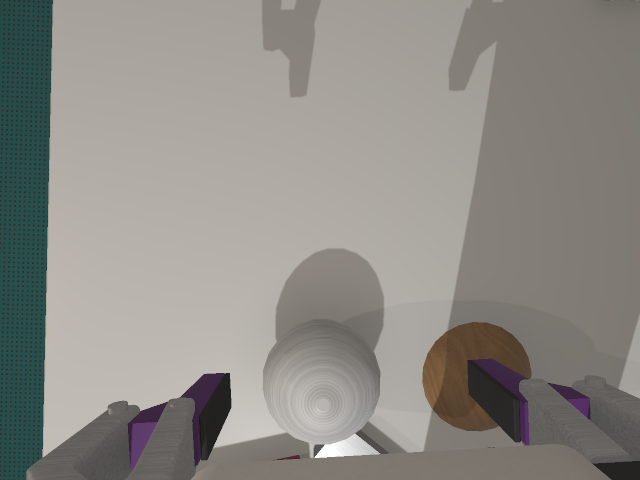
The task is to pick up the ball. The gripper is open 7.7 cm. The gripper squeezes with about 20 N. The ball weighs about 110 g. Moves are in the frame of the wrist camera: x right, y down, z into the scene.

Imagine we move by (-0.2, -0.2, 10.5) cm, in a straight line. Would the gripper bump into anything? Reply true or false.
false

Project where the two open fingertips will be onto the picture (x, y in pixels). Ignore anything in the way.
(267, 317) and (397, 311)

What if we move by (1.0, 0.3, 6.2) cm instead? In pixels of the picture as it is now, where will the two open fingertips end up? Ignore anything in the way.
(281, 347) and (439, 339)

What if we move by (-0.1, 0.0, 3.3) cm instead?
(247, 358) and (435, 348)
